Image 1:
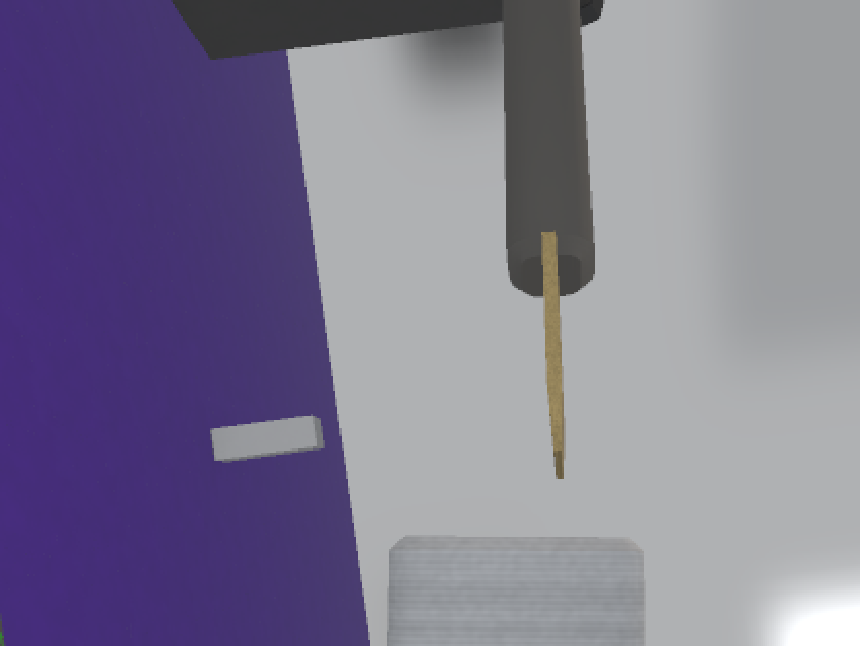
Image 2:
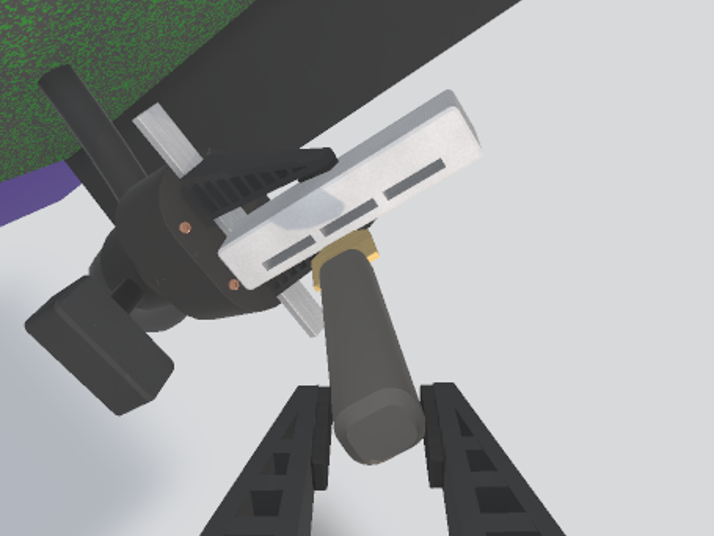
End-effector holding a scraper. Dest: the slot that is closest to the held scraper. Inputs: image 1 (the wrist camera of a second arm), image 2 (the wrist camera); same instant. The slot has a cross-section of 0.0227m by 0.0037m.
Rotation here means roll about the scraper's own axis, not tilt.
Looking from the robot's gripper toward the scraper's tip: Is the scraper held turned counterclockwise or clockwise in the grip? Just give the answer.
Counterclockwise
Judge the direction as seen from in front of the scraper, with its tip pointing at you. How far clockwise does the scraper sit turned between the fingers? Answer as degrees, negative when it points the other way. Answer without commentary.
+27
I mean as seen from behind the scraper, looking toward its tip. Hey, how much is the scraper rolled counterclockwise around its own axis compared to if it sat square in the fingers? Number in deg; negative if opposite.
+27
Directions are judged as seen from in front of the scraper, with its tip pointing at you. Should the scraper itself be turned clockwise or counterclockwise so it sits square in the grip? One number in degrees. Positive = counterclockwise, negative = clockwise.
+27
